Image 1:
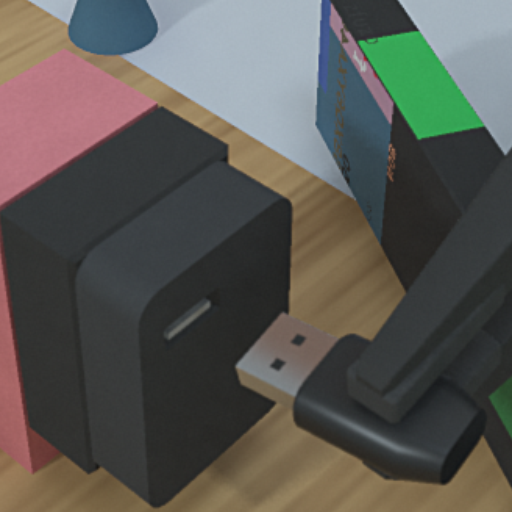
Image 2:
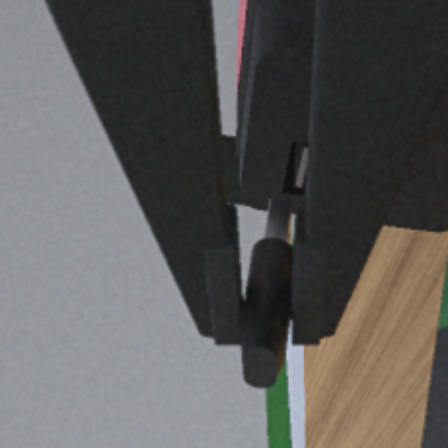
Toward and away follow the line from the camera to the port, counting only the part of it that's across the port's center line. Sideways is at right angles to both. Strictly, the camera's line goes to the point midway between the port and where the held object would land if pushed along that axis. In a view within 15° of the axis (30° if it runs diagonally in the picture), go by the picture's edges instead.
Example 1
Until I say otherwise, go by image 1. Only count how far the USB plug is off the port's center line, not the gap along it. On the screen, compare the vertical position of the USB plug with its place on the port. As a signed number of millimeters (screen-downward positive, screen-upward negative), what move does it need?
+2.3 mm
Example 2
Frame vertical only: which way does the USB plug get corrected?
Toward the bottom
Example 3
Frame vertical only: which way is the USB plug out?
Toward the top
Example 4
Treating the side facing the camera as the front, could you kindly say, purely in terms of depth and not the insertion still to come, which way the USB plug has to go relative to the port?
Toward the back
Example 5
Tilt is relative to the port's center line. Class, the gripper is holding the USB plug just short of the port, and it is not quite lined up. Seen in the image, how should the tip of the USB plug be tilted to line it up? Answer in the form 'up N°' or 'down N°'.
up 6°
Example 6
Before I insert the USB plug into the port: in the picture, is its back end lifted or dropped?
Lifted
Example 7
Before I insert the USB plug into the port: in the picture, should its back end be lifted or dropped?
Dropped
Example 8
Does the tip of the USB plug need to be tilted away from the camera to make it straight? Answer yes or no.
no
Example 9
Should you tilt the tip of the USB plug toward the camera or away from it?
toward
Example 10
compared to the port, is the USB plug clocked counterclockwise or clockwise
counterclockwise
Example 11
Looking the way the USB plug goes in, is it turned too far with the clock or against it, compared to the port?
Against it
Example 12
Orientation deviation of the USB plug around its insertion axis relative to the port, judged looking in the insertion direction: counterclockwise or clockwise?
counterclockwise
